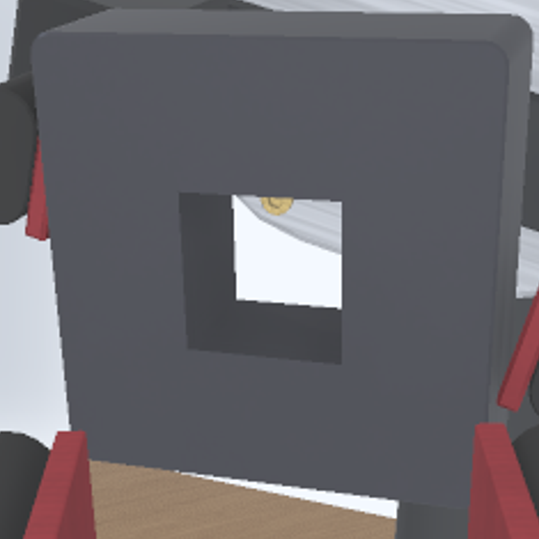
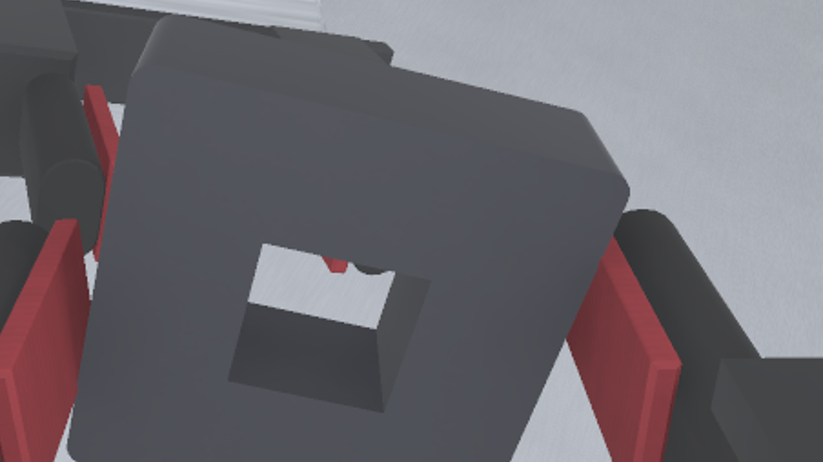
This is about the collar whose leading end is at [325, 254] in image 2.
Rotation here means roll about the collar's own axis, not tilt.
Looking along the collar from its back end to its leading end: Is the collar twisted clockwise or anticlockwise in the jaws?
Clockwise
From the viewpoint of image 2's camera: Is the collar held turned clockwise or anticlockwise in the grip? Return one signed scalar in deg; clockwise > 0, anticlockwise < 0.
15.3
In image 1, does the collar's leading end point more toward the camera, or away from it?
Toward
